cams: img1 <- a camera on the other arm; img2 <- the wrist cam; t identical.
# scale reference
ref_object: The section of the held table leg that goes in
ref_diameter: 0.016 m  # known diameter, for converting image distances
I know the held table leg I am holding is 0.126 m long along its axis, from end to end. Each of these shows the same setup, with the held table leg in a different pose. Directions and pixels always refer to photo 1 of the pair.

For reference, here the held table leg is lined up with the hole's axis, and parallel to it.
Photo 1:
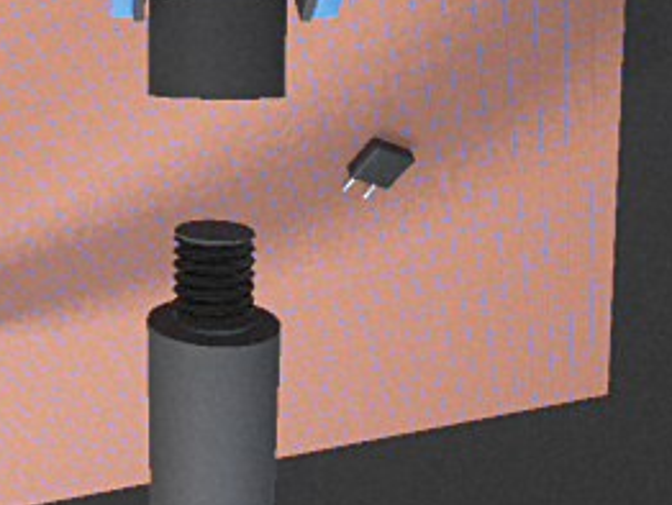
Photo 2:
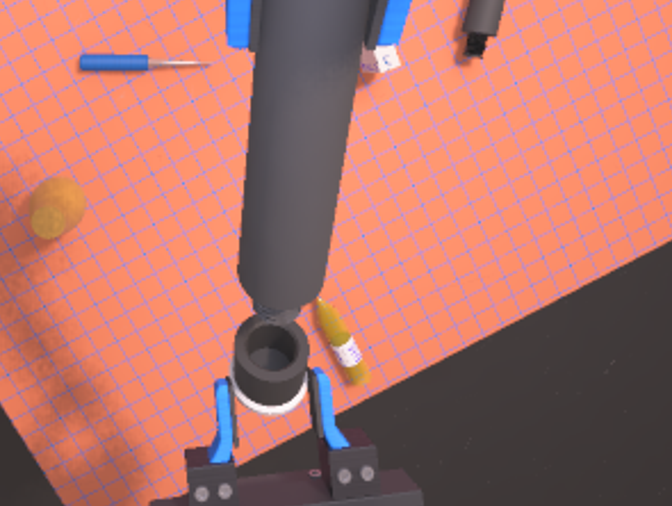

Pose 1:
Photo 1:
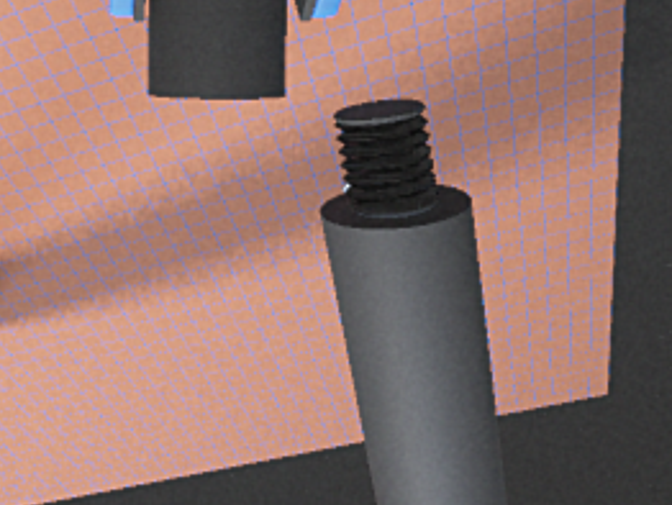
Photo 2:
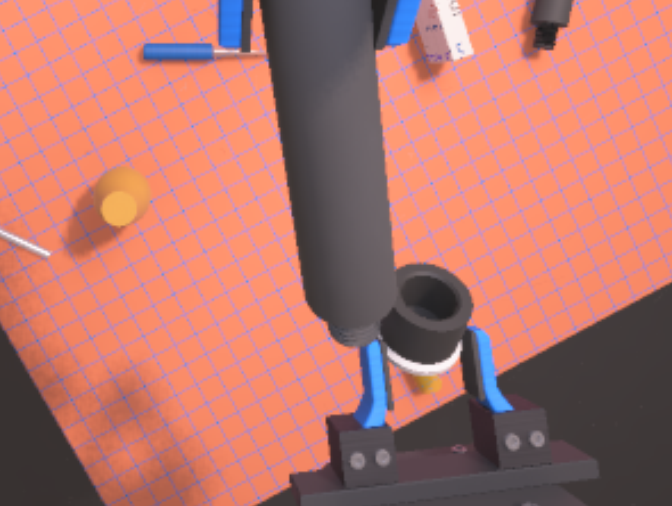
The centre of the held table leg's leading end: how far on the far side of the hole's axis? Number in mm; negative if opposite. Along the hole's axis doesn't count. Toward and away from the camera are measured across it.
-1.5
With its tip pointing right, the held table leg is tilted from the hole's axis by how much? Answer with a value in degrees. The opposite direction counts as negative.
-10

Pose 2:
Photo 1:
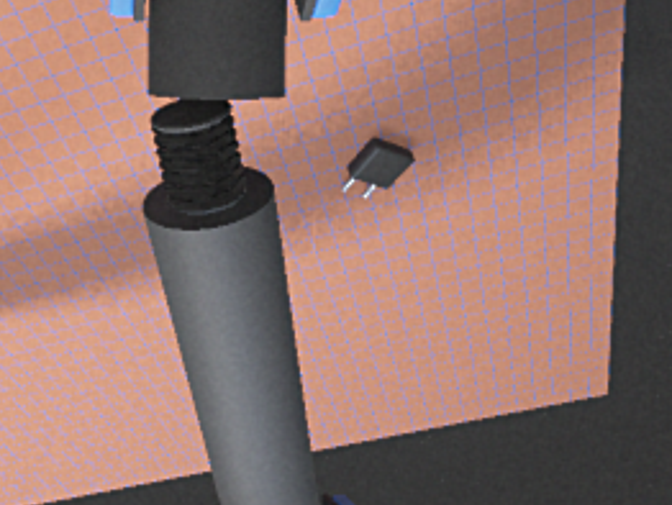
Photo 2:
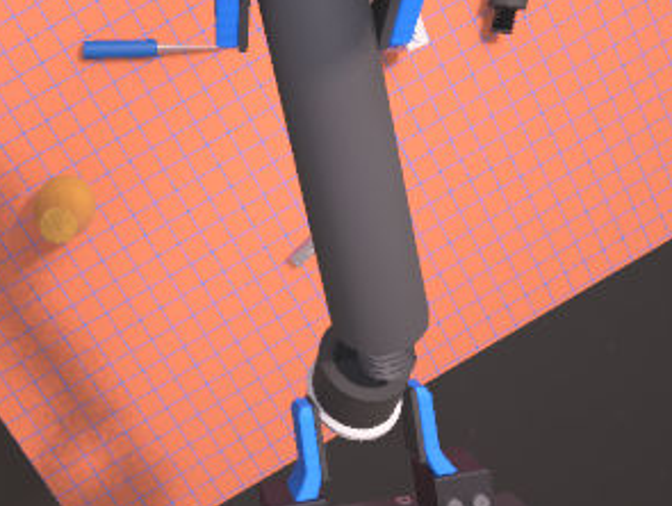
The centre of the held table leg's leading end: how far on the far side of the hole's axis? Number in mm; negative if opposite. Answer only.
-3.7
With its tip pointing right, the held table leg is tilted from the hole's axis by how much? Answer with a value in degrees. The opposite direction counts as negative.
-11

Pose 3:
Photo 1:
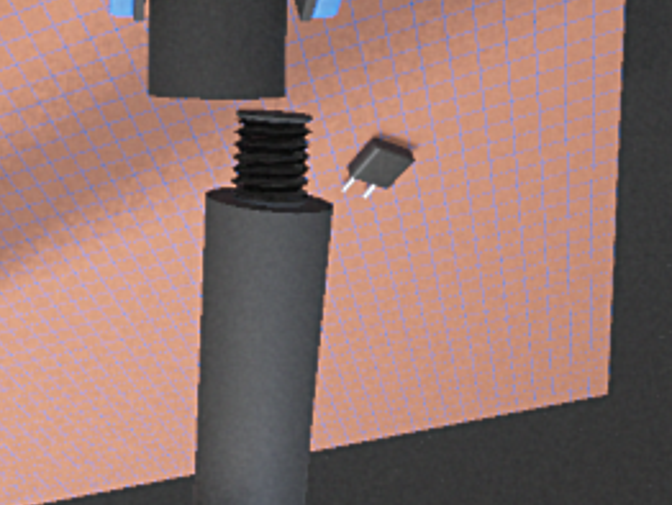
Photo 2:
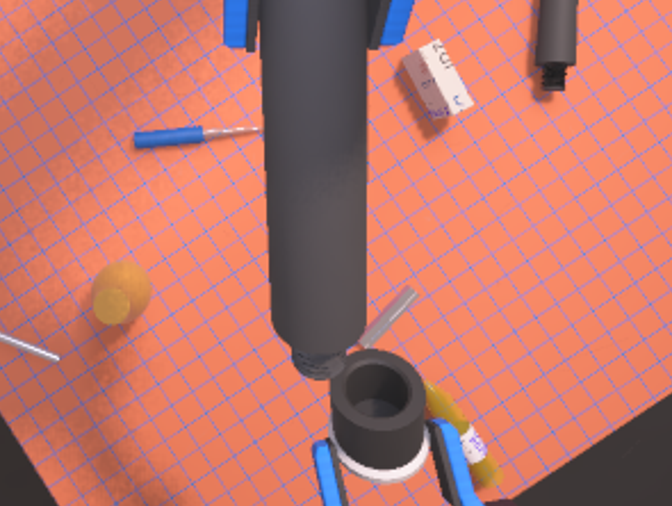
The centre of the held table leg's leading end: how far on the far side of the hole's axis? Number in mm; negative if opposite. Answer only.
12.1
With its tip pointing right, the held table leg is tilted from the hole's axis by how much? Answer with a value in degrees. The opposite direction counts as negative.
3

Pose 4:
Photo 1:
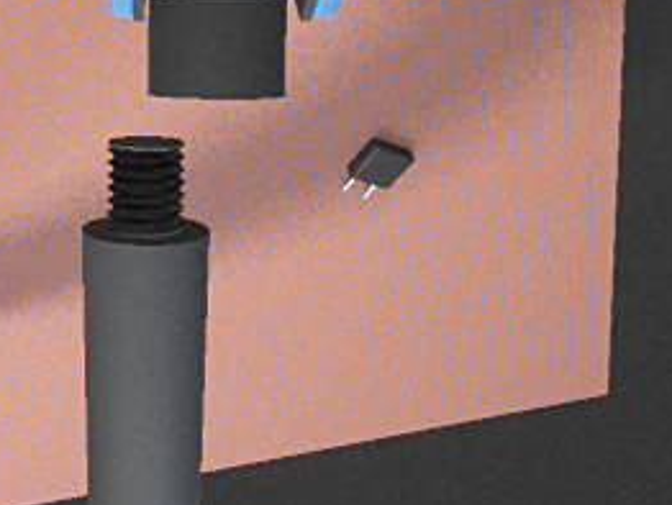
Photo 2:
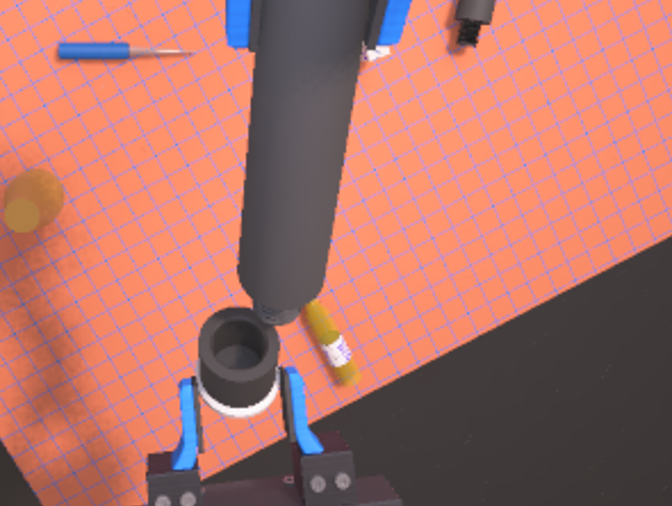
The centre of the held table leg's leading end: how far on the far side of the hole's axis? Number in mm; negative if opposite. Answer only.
4.8
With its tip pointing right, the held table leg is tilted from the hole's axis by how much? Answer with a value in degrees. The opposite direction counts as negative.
0
